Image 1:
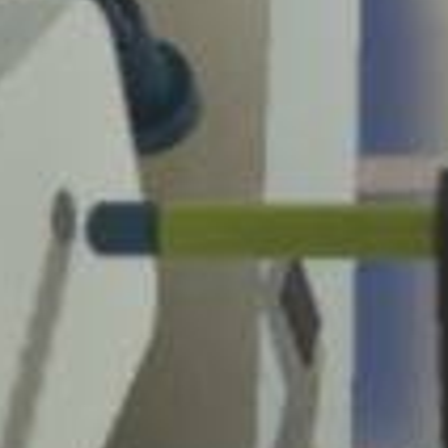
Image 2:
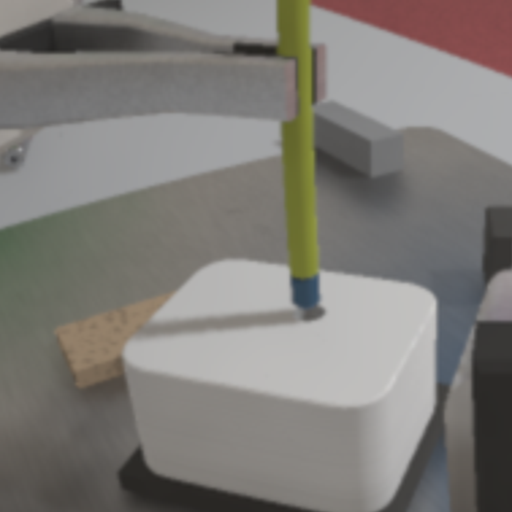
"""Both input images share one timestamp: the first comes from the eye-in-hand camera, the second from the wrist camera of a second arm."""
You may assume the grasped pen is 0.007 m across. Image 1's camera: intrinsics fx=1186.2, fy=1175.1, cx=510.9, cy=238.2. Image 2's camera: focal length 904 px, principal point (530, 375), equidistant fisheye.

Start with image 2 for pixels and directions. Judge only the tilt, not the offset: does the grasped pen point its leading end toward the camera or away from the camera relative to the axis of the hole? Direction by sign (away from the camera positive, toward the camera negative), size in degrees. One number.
1
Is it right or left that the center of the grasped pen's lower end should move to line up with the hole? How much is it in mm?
Right, 1 mm
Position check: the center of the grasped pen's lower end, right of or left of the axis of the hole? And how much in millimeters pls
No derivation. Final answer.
Left, 1 mm
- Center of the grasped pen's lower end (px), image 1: (92, 229)
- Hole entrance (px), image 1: (64, 220)
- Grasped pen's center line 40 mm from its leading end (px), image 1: (417, 231)
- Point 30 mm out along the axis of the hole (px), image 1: (309, 220)
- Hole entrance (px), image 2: (309, 312)
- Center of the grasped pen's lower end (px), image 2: (306, 303)
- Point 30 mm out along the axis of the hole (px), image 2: (302, 199)
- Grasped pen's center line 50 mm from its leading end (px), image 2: (295, 105)
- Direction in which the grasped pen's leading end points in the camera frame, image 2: [-0.07, 0.81, 0.58]
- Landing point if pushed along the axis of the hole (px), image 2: (307, 315)
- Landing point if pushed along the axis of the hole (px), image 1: (66, 229)
